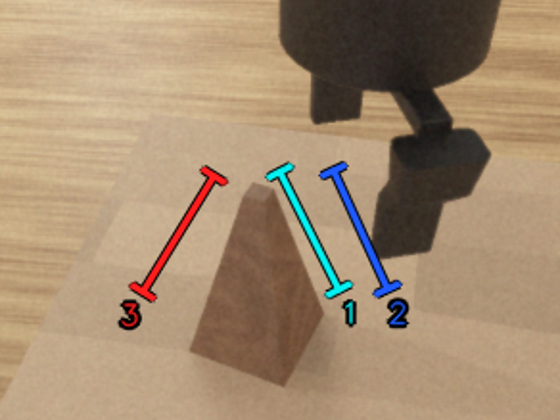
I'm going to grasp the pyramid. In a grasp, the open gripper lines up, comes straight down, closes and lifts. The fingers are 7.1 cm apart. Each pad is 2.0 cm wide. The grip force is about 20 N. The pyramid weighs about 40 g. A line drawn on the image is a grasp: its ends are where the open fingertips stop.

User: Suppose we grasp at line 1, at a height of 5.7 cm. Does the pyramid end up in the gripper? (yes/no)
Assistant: no
